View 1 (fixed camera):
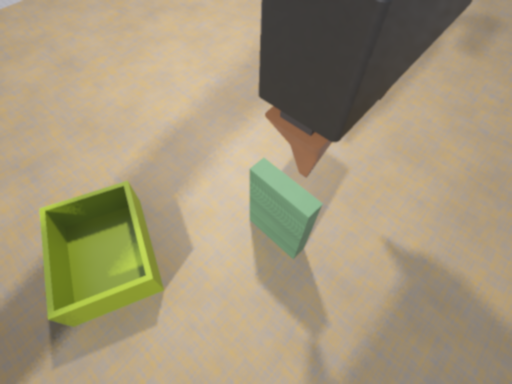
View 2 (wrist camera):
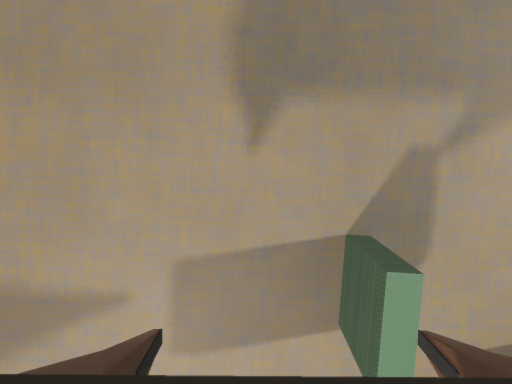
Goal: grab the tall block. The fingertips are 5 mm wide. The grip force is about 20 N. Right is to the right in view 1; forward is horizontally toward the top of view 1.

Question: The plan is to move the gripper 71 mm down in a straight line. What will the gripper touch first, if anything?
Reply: The tall block
